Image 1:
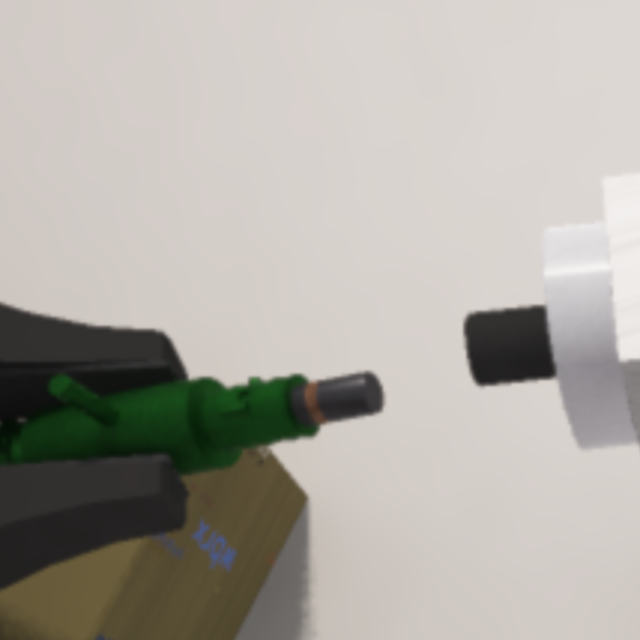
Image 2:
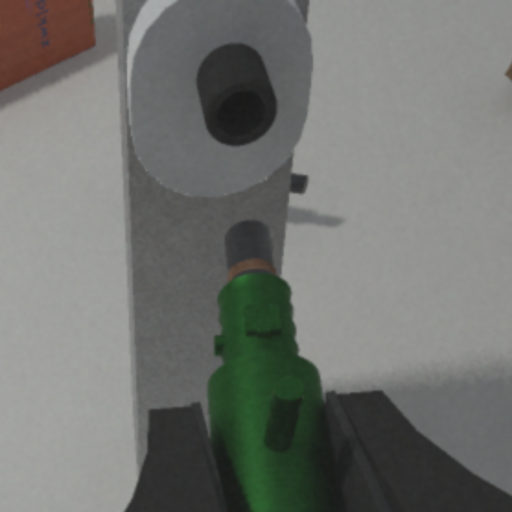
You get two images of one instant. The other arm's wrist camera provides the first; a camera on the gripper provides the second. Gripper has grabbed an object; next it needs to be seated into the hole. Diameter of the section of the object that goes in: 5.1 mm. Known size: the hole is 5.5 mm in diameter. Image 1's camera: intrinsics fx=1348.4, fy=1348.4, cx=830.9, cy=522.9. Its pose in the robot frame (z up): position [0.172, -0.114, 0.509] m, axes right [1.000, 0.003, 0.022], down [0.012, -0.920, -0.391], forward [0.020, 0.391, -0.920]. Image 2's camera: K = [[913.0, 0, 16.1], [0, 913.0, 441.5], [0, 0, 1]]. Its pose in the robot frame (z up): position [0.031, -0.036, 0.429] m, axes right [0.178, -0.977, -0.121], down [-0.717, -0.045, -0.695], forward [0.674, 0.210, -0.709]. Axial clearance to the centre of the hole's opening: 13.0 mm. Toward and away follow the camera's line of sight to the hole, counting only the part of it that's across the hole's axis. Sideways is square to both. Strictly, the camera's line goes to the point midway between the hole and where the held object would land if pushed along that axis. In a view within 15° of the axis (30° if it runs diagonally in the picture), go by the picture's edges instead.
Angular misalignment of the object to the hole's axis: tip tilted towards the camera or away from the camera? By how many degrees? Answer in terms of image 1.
towards, 13°
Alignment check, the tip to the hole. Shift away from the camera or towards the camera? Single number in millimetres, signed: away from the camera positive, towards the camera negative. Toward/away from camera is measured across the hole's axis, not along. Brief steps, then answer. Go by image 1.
Image 1: tip at (374, 392), hole at (471, 350)
Image 2: tip at (247, 235), hole at (241, 114)
Let g be the gap along the axis, d the offset away from image 1's camera, and s the offset downward in image 1
s ≈ 3.5 mm
In image 1 it looks 11.7 mm out along the axis: 0.99 g - 0.17 d = 11.7
In image 2 it looks -2.9 mm across the axis (right is positive): -0.75 d + 0.66 s = -2.9
Solving: g = 13.0 mm, d = 6.9 mm
So: -6.9
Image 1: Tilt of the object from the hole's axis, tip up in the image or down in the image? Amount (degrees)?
up, 4°
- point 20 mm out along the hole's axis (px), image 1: (289, 370)
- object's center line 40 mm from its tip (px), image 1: (69, 450)
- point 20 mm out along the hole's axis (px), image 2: (268, 207)
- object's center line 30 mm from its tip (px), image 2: (271, 467)
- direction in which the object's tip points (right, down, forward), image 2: [0.05, -0.86, 0.51]
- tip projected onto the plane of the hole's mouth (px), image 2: (232, 176)
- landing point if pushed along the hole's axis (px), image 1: (486, 379)
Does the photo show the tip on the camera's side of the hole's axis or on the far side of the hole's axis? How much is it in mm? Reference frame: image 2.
far side, 7.4 mm
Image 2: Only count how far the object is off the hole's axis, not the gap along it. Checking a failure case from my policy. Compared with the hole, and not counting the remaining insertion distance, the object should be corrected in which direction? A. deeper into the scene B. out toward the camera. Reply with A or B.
B
